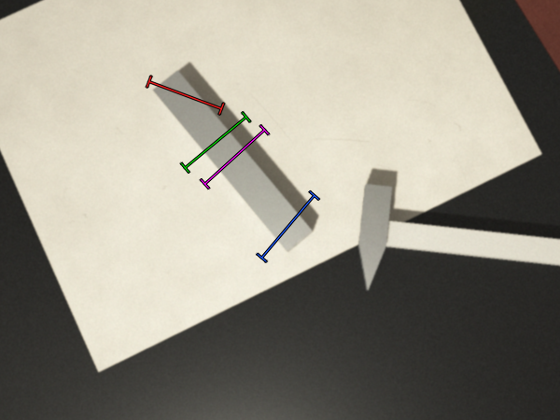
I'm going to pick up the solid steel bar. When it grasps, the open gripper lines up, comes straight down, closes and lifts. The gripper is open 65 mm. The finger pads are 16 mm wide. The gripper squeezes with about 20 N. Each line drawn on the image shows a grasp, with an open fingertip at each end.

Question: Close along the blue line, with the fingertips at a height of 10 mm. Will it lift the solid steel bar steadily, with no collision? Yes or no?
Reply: No
